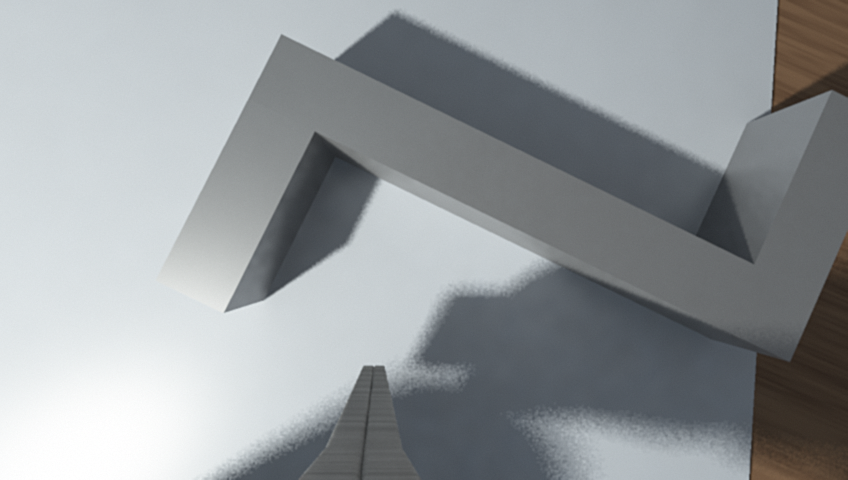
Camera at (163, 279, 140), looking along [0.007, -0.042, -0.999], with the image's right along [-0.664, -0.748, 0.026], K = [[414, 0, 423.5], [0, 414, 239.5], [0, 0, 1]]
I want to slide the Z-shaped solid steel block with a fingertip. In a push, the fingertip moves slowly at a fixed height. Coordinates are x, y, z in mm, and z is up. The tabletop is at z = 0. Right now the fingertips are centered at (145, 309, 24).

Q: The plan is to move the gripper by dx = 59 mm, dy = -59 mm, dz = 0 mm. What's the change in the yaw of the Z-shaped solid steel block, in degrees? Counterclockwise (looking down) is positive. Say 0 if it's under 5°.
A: -14

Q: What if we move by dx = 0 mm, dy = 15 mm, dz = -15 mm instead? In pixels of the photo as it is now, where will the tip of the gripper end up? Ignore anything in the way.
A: (343, 392)

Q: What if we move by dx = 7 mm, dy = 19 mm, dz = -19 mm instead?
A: (321, 379)

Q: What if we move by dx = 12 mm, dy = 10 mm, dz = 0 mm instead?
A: (317, 364)
